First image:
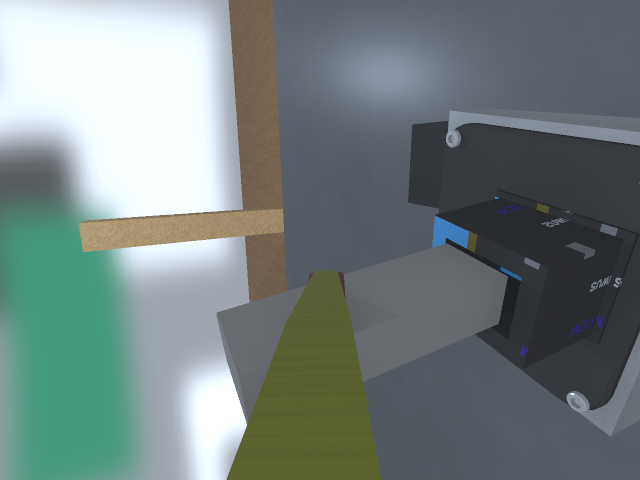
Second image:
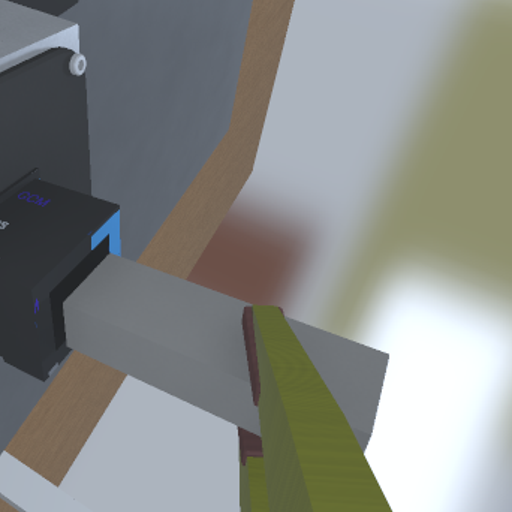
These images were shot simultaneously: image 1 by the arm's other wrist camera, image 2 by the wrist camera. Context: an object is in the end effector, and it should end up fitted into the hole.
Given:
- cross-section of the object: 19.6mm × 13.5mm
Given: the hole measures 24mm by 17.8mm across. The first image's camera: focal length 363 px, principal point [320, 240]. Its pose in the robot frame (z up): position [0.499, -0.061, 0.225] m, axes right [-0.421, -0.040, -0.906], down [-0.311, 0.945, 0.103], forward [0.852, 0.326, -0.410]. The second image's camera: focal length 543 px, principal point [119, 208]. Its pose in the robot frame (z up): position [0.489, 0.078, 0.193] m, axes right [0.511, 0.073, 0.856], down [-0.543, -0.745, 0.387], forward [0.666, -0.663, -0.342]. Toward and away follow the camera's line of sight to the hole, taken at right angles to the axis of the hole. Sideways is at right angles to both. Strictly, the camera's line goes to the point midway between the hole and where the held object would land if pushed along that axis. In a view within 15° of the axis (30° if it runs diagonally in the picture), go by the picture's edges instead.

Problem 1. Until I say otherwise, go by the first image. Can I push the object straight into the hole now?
Yes. It's lined up and straight, so guide it straight in.
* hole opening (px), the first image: [475, 285]
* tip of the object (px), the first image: [472, 281]
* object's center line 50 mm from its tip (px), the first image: [290, 346]
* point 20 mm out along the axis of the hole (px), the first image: [412, 308]
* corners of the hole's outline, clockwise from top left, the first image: [445, 237], [521, 277], [508, 339], [440, 291]
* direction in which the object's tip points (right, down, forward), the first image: [0.91, -0.23, 0.35]
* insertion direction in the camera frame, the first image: [0.91, -0.23, 0.35]
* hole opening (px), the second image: [83, 290]
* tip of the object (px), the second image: [88, 298]
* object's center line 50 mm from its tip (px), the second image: [303, 386]
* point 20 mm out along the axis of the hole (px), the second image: [160, 321]
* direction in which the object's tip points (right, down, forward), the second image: [-0.86, -0.28, 0.42]
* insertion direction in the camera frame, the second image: [-0.86, -0.27, 0.42]
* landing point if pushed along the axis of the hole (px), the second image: [83, 296]
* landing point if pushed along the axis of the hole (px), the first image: [475, 279]
